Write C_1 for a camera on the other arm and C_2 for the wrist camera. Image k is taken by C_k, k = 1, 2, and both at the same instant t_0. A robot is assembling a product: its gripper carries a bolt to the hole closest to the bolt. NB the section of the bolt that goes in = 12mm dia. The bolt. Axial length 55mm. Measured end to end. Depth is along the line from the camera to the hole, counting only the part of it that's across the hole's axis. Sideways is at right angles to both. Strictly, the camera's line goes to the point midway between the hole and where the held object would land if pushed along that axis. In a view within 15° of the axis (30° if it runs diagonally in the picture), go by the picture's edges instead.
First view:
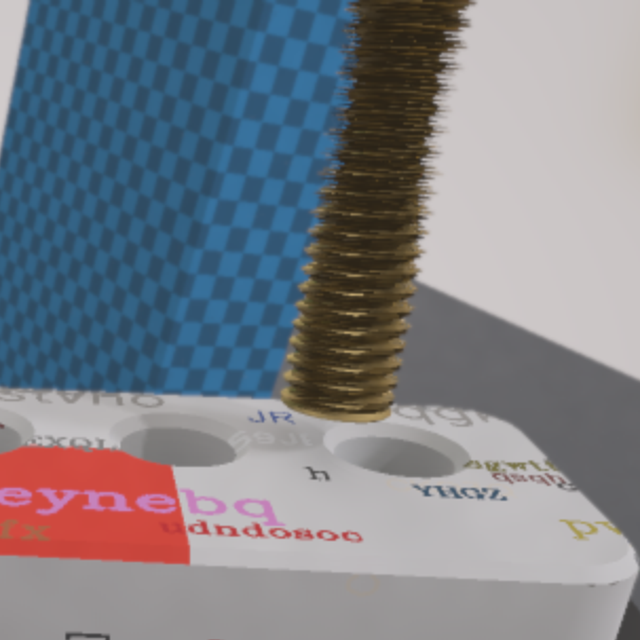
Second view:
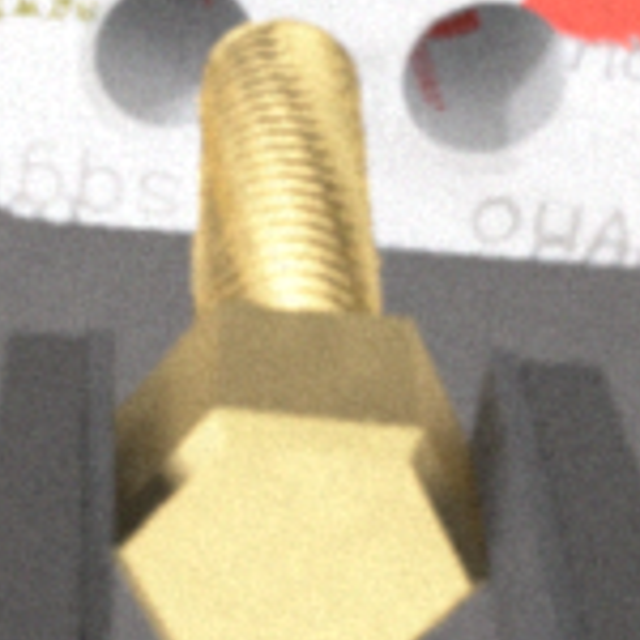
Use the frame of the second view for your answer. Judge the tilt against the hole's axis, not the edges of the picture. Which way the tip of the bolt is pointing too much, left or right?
It points too much to the right.
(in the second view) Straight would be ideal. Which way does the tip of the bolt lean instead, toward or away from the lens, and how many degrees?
Toward the lens, 5.1°
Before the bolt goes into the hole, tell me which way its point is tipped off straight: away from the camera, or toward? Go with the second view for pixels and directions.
Toward
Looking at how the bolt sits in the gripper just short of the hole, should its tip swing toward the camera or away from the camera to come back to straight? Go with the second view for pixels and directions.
Its tip should swing 5.1° away from the camera.
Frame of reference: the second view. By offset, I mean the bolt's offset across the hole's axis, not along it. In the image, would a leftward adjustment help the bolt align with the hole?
Yes
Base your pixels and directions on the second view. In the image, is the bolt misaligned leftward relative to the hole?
No
